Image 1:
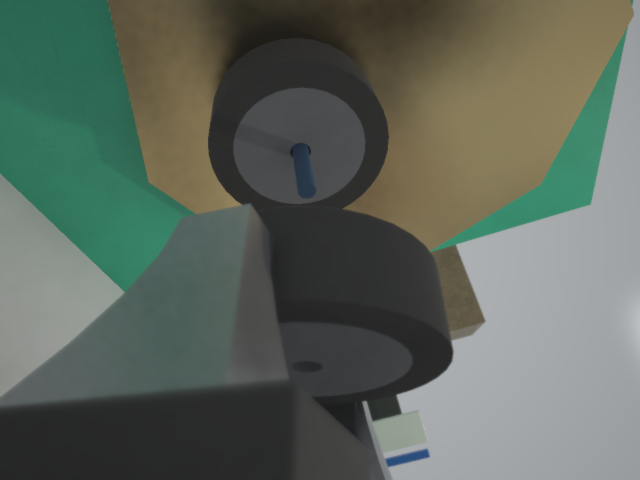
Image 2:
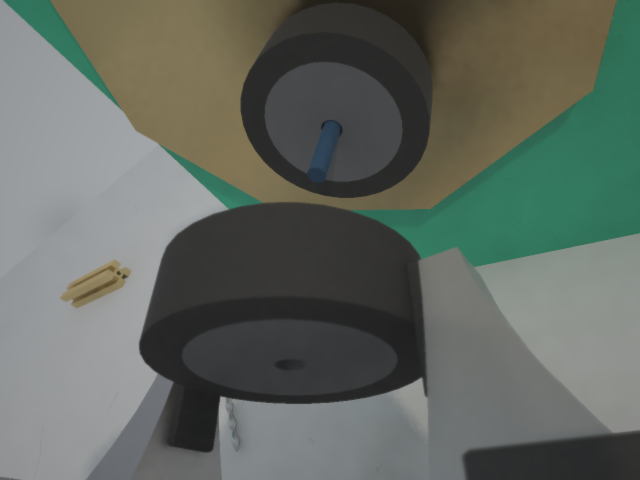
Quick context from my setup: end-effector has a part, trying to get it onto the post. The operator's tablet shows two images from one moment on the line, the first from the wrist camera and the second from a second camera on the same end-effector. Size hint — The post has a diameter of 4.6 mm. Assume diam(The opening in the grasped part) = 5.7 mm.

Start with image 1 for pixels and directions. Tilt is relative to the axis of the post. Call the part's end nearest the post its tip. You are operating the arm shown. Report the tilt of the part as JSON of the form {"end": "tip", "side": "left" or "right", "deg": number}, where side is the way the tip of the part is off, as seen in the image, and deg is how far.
{"end": "tip", "side": "right", "deg": 8}
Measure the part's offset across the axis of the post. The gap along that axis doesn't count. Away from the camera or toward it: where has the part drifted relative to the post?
Away from it
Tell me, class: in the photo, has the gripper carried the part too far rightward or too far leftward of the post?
It has carried it too far leftward.
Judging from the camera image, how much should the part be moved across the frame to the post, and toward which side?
3 mm toward the right
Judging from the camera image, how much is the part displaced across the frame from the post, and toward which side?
3 mm toward the left
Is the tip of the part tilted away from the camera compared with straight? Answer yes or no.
no
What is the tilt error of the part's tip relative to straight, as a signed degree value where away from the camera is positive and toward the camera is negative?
-10°
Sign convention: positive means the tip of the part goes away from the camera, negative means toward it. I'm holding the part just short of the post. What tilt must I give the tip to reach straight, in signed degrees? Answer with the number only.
10
